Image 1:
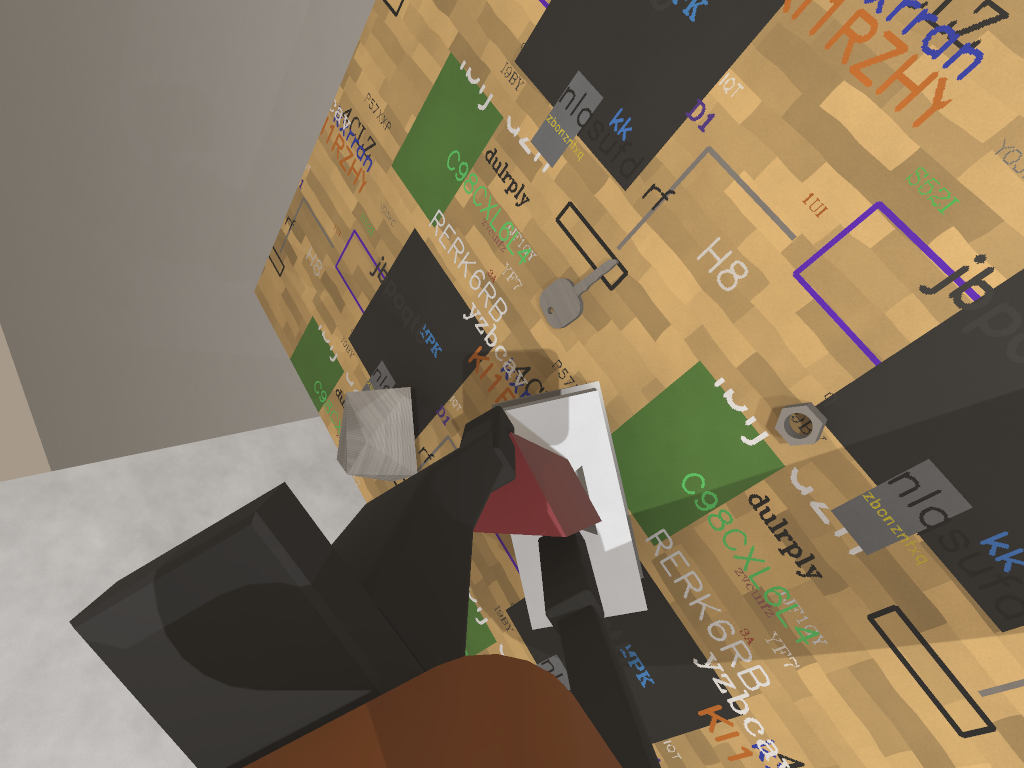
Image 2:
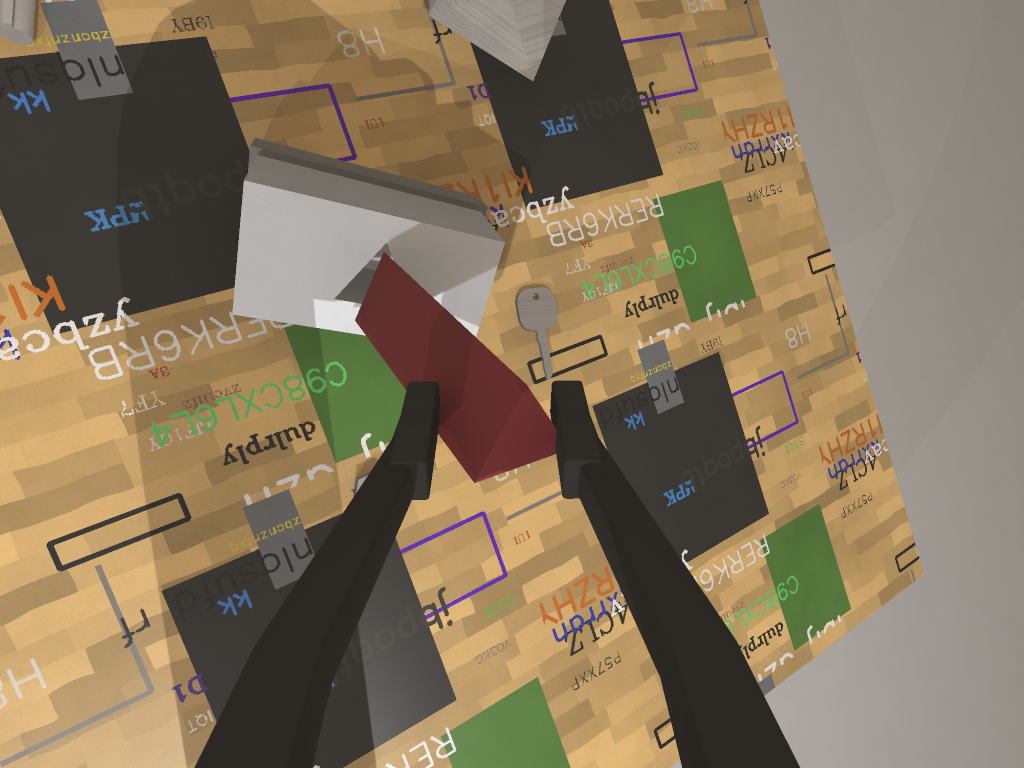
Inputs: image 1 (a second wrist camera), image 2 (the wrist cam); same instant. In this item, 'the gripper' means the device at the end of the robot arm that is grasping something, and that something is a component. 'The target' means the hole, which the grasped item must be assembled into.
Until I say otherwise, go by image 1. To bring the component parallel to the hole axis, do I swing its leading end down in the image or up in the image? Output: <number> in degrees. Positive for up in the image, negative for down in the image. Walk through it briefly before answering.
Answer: Leading end at [567, 499]
50 mm back along its center line: [548, 499]
If it were straight, that would be at [564, 529]
The difference has a component of 28.9 px up in the image
At about 2.75 px/mm, that's 28.9 / 2.75 = 10.5 mm
Its back end leans asin(10.5 / 50) = 12° that way, so its leading end points down in the image
So: +12

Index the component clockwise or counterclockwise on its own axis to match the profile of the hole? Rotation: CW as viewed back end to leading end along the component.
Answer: clockwise

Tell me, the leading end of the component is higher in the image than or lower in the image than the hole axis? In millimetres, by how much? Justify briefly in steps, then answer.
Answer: Leading end at [567, 499], hole at [569, 504]
Gap along the axis ≈ 6.7 mm
Pushed straight in, it lands at [567, 496]
Its miss has a component of 8.1 px up in the image
Scale that way ≈ 2.17 px/mm
Offset = 8.1 / 2.17 = 3.7 mm
So: higher, 3.7 mm

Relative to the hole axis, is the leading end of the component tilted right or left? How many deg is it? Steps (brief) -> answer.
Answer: Leading end at [567, 499]
50 mm back along its center line: [548, 499]
If it were straight, that would be at [564, 529]
The difference has a component of 16.8 px left
At about 2.78 px/mm, that's 16.8 / 2.78 = 6.0 mm
Its back end leans asin(6.0 / 50) = 7° that way, so its leading end points right
So: right, 7°
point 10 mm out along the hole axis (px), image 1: [569, 509]
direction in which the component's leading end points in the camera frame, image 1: [0.24, 0.18, 0.95]
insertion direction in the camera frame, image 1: [0.13, -0.03, 0.99]
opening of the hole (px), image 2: [377, 285]
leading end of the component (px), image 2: [388, 293]
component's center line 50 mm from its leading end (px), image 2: [436, 344]
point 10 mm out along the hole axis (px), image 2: [379, 294]
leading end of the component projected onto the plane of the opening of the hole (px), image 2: [387, 287]
